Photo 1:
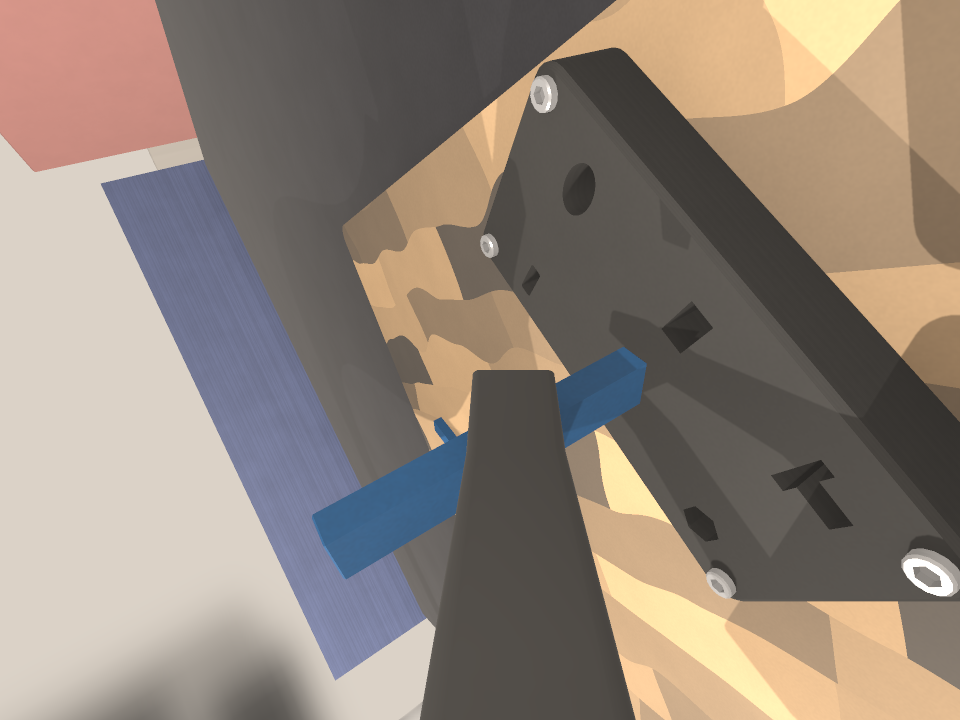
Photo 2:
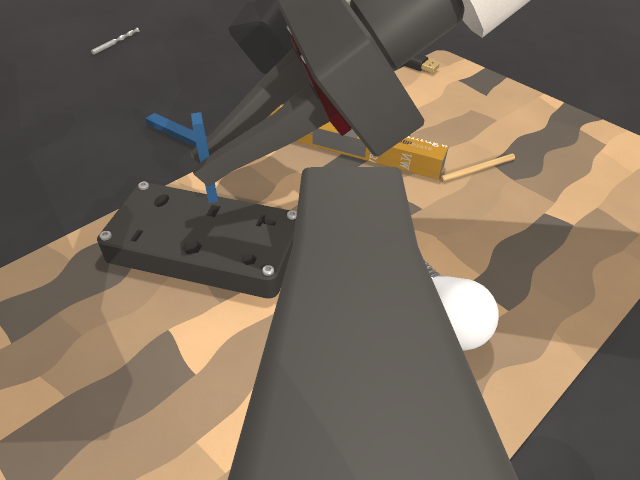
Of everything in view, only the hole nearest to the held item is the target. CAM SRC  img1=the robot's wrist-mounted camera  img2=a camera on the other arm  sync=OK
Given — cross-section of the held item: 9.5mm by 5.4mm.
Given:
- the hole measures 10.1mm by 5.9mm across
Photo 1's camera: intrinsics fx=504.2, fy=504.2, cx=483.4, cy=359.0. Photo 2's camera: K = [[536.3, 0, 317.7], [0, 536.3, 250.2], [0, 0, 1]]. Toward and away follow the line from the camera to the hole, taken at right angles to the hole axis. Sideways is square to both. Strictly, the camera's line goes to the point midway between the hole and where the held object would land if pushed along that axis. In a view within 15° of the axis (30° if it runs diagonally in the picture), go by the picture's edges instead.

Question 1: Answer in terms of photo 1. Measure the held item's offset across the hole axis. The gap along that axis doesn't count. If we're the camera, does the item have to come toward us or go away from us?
toward us
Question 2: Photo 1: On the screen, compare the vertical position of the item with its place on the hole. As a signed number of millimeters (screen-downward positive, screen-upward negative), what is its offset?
+2.5 mm
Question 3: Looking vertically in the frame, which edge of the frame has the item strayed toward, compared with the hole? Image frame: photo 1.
The bottom edge
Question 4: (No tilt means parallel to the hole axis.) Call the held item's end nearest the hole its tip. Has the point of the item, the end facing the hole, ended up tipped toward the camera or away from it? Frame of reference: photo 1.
Toward the camera
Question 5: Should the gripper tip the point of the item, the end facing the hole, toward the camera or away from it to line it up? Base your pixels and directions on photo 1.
Away from it
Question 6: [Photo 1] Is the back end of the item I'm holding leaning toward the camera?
No.
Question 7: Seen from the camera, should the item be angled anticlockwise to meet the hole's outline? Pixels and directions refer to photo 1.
No
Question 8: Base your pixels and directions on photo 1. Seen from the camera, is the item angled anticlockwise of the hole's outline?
Yes
